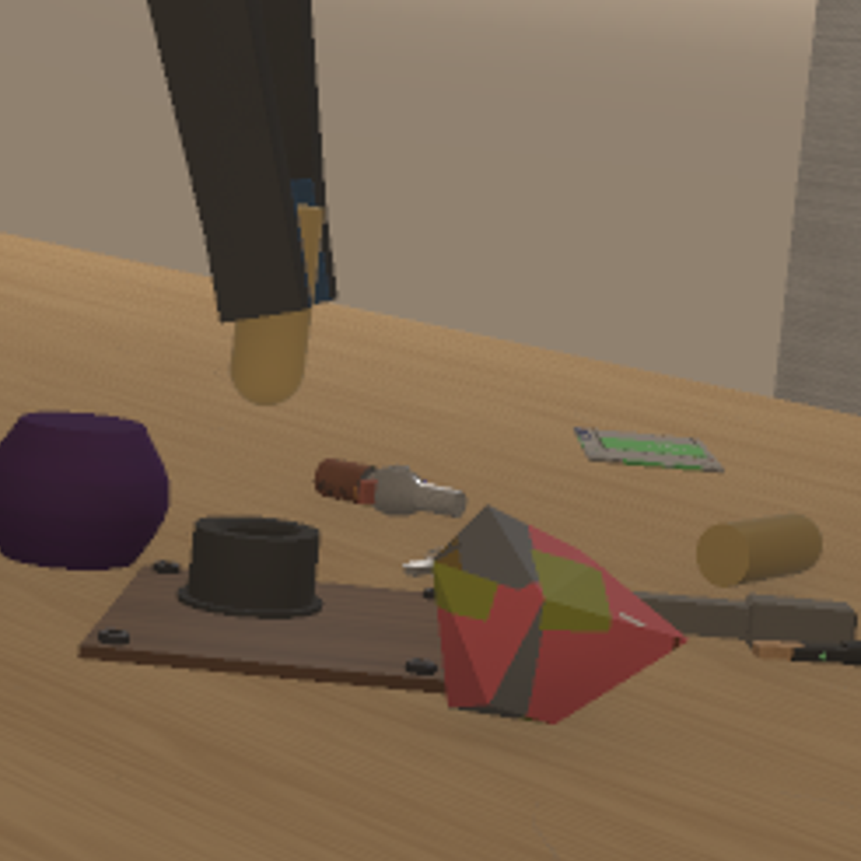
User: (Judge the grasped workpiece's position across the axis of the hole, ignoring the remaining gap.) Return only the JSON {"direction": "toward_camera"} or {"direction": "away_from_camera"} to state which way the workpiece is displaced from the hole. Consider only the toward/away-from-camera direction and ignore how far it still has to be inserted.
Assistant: {"direction": "toward_camera"}

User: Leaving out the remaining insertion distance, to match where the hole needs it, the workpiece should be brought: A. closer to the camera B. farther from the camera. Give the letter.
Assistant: B

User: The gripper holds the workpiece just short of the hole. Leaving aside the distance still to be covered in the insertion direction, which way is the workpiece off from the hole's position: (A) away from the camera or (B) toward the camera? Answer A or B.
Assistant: B

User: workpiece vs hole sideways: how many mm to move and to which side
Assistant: 1.6 mm, right
